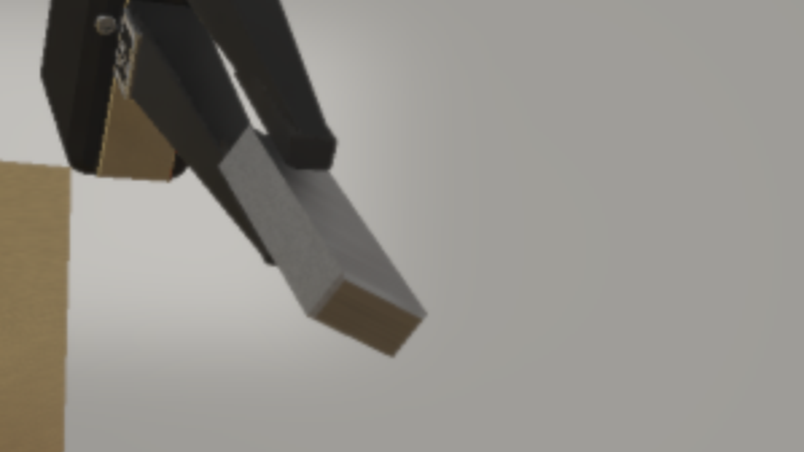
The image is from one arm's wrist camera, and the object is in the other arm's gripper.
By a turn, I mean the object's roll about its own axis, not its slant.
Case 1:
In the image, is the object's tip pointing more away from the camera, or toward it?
toward

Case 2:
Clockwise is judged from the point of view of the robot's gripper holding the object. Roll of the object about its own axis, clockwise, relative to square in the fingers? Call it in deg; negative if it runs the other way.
-25
